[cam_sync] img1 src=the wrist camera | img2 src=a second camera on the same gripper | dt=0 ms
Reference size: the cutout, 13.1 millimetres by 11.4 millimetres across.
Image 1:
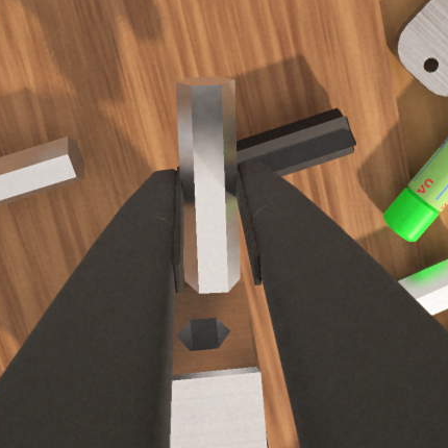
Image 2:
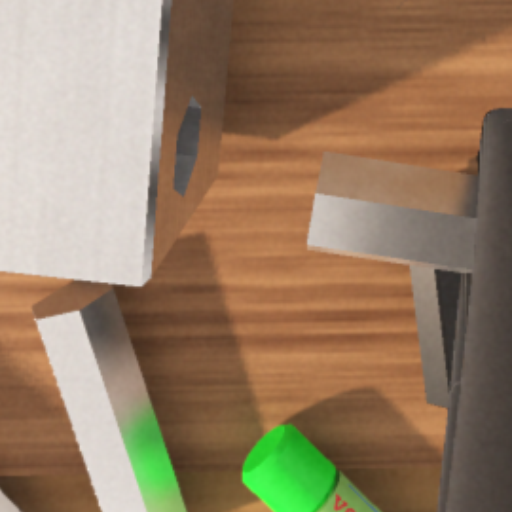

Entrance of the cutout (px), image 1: (203, 333)
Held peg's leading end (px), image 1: (212, 279)
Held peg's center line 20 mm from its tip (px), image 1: (209, 195)
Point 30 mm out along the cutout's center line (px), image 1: (191, 218)
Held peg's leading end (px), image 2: (315, 200)
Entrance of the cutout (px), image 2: (187, 146)
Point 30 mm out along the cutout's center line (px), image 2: (432, 175)
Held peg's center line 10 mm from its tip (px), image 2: (398, 213)
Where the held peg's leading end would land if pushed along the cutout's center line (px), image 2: (177, 184)
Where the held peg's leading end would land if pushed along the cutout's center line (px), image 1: (218, 343)

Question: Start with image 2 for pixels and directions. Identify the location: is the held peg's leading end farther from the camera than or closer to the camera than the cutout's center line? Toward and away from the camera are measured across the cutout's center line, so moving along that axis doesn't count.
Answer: Closer

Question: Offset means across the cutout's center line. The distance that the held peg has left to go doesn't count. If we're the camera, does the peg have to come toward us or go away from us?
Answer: away from us

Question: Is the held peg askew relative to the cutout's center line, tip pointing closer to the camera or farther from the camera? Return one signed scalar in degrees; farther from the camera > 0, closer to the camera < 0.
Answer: -3.5

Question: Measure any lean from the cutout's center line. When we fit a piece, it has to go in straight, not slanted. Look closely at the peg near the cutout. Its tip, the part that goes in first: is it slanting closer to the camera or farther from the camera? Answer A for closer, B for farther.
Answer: A

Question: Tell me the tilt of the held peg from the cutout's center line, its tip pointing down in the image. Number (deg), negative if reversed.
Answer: -2.2

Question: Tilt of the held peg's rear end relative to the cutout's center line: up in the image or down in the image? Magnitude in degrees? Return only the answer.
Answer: 2.2° down

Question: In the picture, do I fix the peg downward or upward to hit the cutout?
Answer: Fix it upward in the picture.

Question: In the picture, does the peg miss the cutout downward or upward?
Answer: It misses downward in the picture.
